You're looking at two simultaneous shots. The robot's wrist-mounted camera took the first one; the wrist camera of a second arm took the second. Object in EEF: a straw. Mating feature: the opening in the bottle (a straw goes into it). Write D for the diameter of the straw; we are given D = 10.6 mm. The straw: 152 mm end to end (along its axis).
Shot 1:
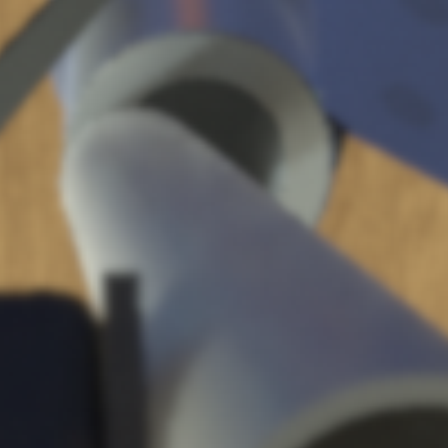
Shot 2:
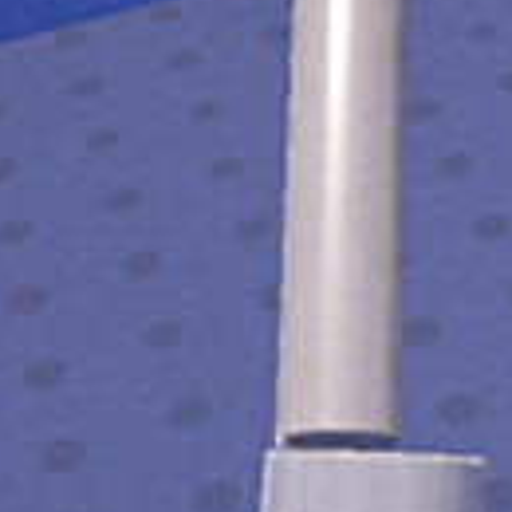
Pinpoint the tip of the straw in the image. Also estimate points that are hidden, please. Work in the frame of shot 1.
(135, 183)
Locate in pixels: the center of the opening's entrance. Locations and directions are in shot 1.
(199, 164)
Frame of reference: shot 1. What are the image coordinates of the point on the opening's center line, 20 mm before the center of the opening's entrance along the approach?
(208, 233)
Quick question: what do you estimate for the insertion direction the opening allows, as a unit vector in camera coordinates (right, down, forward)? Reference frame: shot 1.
[0.00, -0.35, 0.94]
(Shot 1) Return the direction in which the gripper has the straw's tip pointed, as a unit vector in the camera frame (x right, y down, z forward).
[-0.03, -0.19, 0.98]
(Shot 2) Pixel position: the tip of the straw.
(338, 440)
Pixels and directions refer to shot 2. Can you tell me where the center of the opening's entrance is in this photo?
(378, 455)
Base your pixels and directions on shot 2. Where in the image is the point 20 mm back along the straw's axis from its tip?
(344, 228)
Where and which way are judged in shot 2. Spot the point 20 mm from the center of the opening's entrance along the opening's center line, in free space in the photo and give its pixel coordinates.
(394, 240)
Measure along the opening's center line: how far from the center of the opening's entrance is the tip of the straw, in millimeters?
1.1 mm
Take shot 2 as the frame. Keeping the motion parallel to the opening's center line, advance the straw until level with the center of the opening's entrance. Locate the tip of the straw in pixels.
(337, 452)
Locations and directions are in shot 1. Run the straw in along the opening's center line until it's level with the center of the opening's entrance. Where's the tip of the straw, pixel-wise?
(134, 179)
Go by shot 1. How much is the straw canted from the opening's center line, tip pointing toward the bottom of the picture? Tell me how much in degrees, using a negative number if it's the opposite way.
10
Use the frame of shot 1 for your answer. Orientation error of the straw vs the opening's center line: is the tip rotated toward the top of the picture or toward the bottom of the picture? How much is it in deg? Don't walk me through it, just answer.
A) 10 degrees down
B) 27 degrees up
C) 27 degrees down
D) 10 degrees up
A
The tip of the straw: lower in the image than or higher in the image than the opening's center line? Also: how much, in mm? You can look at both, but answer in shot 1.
1.1 mm lower
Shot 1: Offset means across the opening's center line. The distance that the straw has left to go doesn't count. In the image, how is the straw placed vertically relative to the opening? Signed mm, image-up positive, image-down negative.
-1.1 mm
